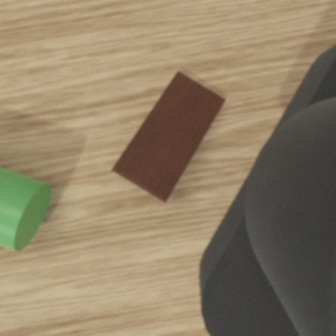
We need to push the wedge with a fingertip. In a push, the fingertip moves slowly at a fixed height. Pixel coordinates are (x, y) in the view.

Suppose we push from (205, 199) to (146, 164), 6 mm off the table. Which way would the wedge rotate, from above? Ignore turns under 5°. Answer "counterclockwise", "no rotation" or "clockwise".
clockwise
